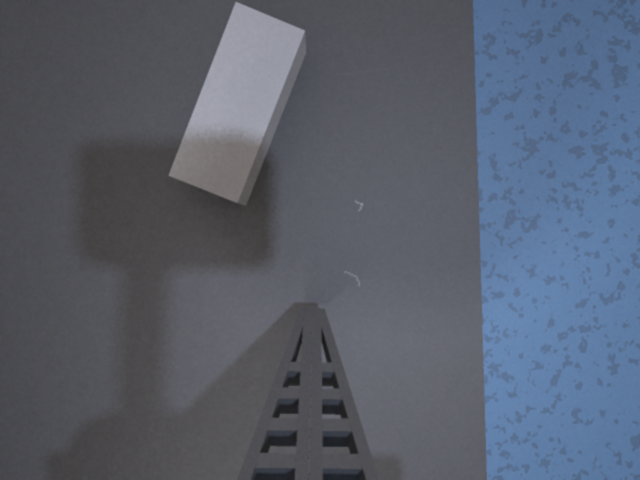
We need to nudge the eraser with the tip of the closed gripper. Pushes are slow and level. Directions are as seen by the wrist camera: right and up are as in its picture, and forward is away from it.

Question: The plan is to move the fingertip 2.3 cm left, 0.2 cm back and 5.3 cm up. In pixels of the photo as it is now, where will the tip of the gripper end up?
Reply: (243, 154)

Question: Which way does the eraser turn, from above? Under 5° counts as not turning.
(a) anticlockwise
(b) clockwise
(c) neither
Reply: b

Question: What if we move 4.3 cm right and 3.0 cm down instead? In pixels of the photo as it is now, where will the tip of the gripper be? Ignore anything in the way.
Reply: (440, 403)

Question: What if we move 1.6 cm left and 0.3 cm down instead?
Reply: (264, 322)

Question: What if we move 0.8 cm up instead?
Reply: (312, 289)
